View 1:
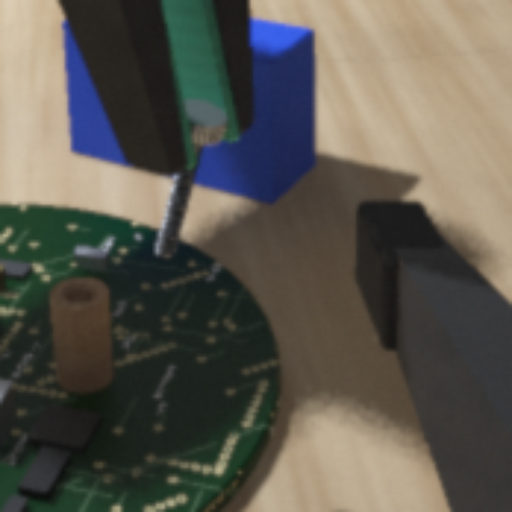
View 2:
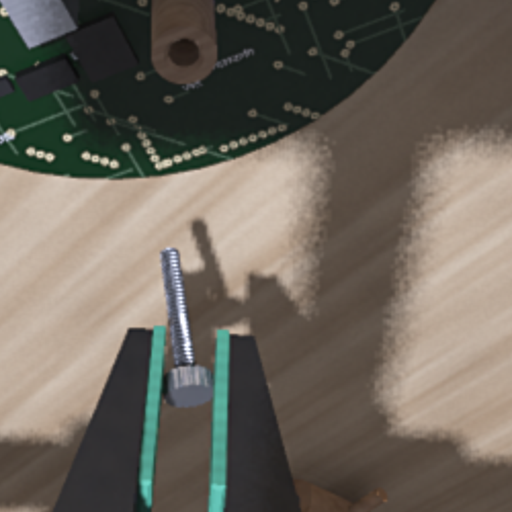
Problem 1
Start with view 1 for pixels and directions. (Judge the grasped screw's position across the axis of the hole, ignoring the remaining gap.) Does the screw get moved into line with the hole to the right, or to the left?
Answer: left
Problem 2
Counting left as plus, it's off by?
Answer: -13 mm
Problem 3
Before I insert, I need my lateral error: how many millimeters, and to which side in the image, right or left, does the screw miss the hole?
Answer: 13 mm, right
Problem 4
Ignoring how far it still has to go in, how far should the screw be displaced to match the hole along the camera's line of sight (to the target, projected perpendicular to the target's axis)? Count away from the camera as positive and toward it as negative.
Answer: +17 mm
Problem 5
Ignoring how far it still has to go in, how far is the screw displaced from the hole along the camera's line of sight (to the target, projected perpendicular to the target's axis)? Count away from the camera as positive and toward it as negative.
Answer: -17 mm
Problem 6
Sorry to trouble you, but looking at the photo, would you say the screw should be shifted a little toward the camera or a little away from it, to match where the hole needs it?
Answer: away
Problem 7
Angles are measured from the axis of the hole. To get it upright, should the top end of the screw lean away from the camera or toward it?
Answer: away
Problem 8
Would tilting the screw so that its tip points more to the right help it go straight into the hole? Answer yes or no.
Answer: yes
